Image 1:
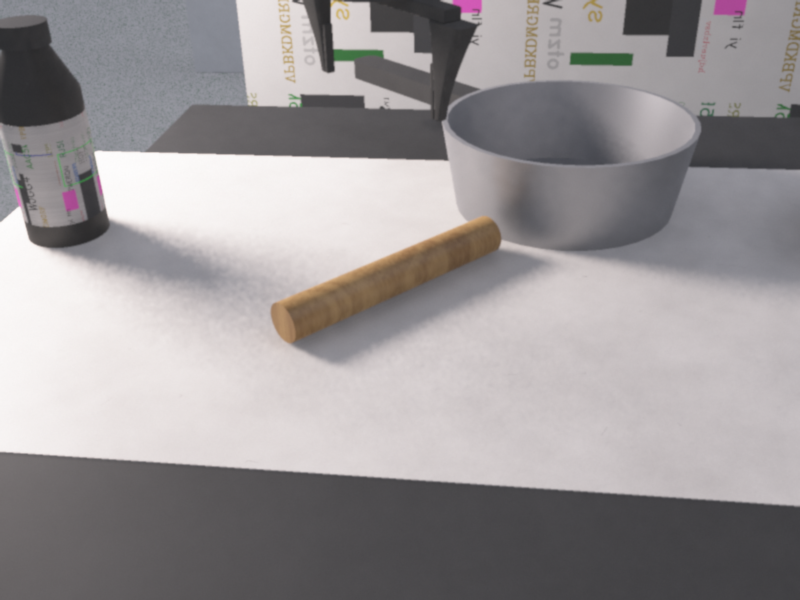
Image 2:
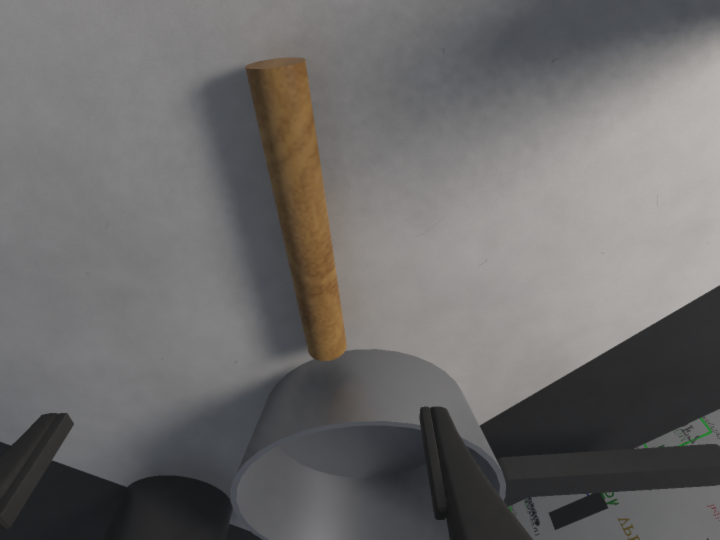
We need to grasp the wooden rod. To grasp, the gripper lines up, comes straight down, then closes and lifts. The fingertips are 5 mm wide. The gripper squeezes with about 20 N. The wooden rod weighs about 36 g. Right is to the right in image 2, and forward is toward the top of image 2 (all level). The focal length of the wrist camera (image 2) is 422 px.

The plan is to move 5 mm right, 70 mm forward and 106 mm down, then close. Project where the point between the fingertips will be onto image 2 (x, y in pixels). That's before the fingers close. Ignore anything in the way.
(288, 47)

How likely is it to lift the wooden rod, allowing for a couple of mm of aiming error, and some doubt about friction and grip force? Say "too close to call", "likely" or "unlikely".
unlikely

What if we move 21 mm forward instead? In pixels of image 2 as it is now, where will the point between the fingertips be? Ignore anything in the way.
(232, 357)

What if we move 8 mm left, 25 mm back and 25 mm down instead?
(248, 398)
